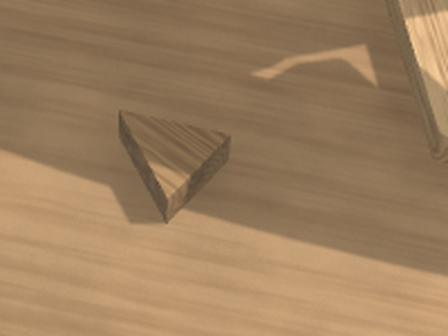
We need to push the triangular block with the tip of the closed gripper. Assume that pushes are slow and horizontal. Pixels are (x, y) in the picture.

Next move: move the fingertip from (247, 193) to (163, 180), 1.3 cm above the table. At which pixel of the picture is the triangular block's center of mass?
(171, 160)

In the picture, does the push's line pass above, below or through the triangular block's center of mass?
Below it

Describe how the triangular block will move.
It slides, and turns clockwise by about 25° (seen from above).
